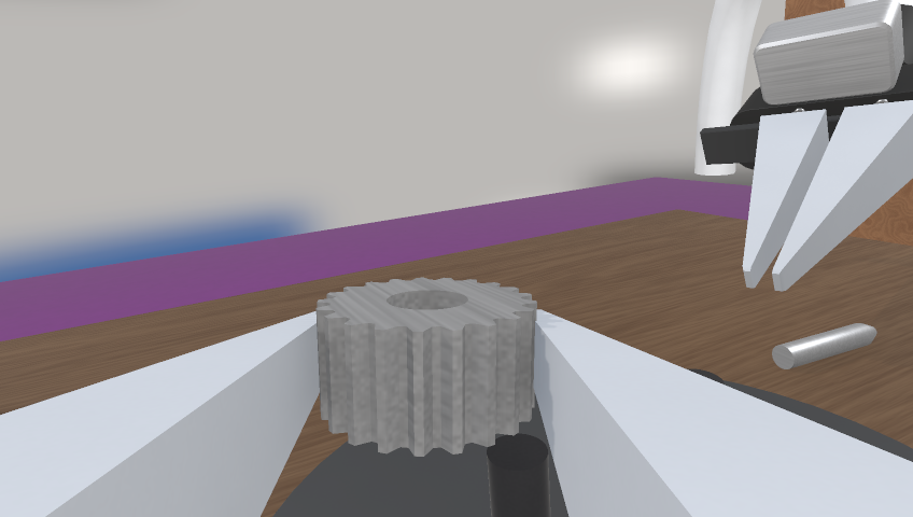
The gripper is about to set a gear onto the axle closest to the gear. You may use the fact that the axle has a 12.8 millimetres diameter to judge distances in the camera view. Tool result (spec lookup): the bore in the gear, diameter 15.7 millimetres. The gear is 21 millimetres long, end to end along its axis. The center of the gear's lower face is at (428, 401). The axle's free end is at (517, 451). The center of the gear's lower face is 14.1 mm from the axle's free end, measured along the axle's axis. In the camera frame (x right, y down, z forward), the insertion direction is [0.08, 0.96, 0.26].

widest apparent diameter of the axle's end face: 61 px
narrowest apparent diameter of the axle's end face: 37 px
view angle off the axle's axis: 55°
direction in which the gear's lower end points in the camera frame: [0.00, 0.99, 0.17]
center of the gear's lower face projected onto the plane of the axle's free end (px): (434, 462)
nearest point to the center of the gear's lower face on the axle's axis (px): (513, 390)
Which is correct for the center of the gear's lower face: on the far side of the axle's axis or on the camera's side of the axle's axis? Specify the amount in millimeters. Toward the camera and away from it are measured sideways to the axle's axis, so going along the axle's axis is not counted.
camera's side, 2 mm
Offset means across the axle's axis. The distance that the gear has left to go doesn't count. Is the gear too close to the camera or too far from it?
Too close
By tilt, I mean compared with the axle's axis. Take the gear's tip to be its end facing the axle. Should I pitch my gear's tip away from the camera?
Yes.
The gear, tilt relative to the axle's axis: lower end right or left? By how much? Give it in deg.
left, 5°
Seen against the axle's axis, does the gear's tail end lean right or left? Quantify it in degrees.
right, 5°
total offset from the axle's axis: 17 mm
